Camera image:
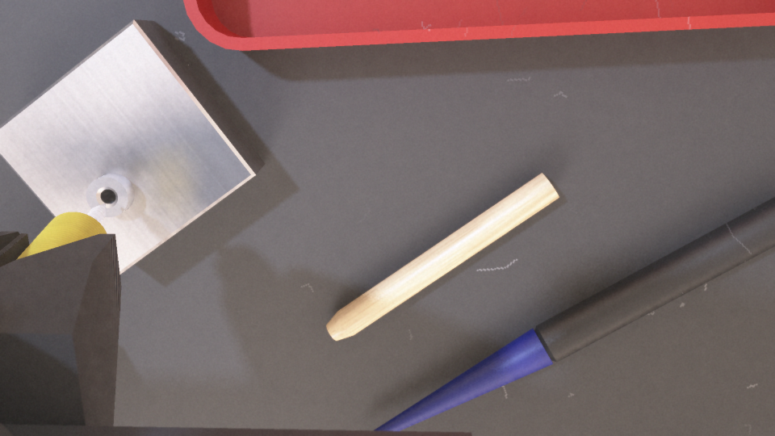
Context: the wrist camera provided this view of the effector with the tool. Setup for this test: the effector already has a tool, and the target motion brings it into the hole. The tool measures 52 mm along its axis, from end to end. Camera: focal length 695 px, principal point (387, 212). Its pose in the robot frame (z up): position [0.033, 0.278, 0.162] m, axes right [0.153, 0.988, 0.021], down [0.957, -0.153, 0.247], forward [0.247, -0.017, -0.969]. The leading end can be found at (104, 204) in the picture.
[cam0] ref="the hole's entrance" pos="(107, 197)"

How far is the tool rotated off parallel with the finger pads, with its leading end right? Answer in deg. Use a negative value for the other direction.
-2
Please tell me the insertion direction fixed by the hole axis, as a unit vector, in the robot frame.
[0.00, 0.00, -1.00]
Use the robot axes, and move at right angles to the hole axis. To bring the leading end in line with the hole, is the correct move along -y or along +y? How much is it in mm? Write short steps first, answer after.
Move right ≈ -0.8 mm, along [0.15, 0.99, 0.00]
Move toward the bottom of the picture ≈ -0.7 mm, along [0.99, -0.15, 0.00]
y: -0.8 × 0.99 + -0.7 × -0.15 = -0.7 mm
Final answer: 0.7 mm -y
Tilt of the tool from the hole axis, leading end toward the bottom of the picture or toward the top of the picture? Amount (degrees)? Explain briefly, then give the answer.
Leading end at (104, 204)
10 mm back along its center line: (88, 225)
If it were straight, that would be at (85, 216)
The difference has a component of 9.1 px toward the bottom of the picture
At about 5.06 px/mm, that's 9.1 / 5.06 = 1.8 mm
Its rear end leans asin(1.8 / 10) = 10° that way, so its leading end points toward the top of the picture
Final answer: 10° up
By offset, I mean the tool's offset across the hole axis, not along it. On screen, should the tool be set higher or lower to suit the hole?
higher
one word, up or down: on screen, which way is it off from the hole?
down
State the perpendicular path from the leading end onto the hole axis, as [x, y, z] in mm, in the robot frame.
[-0.8, -0.6, 0.0]
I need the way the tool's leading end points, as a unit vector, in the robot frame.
[-0.18, 0.00, -0.98]
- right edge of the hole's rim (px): (114, 197)
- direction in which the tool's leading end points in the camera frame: [-0.05, -0.42, 0.91]
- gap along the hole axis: 3.5 mm
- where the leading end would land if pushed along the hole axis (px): (111, 200)
